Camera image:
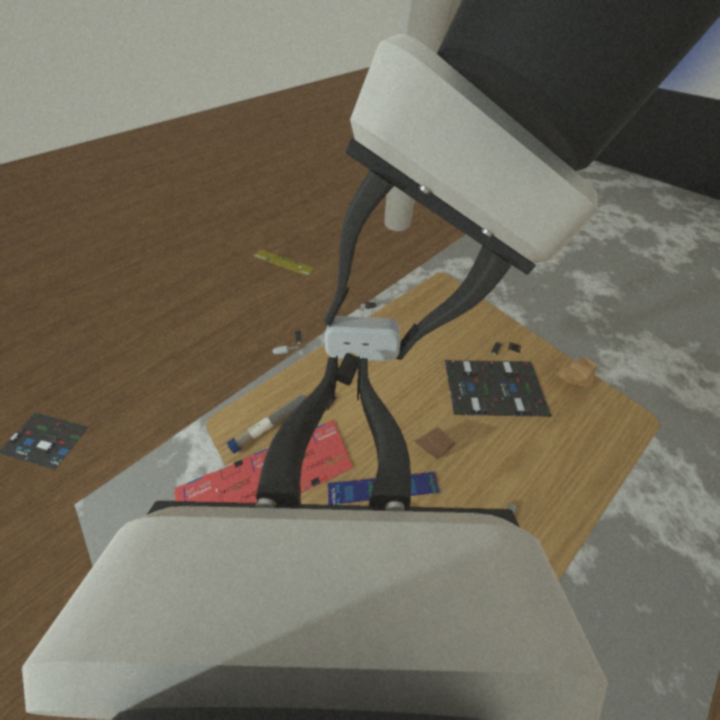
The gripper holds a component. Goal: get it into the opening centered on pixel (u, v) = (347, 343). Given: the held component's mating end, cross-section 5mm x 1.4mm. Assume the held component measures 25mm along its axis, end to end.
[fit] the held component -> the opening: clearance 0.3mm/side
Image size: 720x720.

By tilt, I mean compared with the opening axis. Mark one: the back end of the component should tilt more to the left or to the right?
right

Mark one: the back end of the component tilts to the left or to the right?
left

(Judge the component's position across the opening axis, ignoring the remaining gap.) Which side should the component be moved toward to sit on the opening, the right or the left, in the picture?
left

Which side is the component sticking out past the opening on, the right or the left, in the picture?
right

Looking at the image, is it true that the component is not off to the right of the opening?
No
